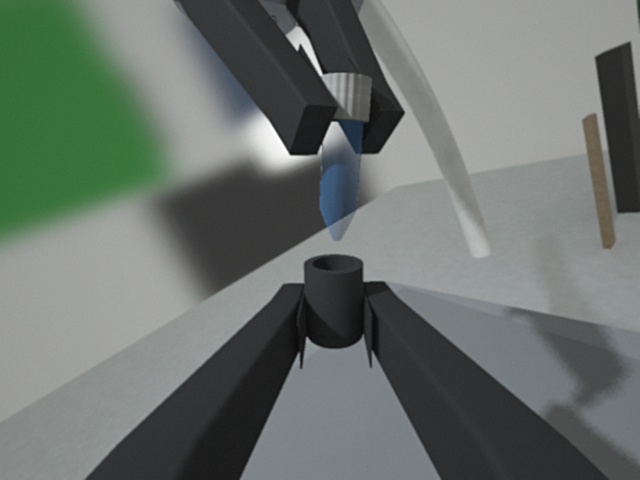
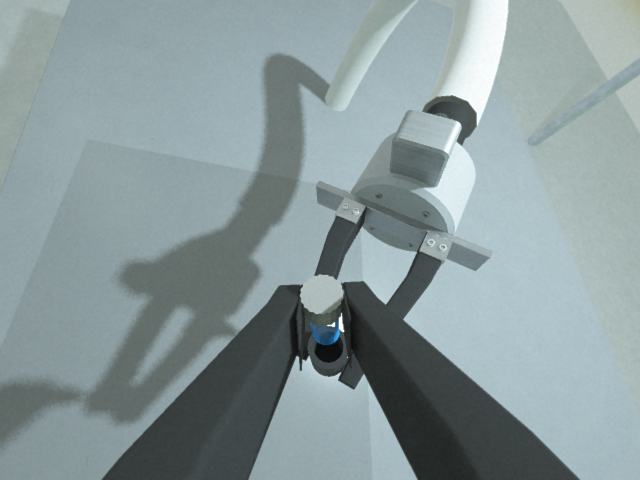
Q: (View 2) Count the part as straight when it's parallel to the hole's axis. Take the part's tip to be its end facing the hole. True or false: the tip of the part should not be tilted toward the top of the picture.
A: False
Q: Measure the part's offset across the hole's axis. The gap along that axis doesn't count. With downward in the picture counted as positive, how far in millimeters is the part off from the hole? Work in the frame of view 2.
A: -1.7 mm
